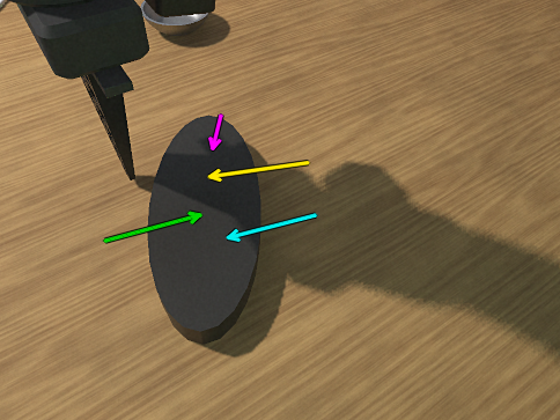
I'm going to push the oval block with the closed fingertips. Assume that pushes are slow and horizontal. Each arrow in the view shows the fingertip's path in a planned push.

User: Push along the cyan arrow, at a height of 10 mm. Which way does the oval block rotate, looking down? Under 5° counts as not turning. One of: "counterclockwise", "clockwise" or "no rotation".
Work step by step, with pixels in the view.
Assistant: The push goes from (315, 215) to (228, 237).
In the view, it goes mostly left.
The center of mass is at (206, 212).
The push's line passes below the center of mass.
Pushing left, below the center of mass, turns it clockwise.
Answer: clockwise
